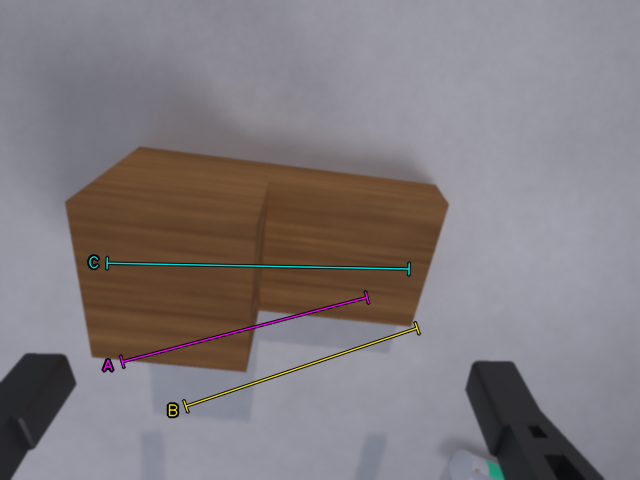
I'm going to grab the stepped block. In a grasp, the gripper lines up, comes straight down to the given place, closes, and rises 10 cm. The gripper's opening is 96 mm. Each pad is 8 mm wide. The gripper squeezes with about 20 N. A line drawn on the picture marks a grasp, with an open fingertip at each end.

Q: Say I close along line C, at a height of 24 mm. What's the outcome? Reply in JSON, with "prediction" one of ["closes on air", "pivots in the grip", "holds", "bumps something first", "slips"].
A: {"prediction": "holds"}
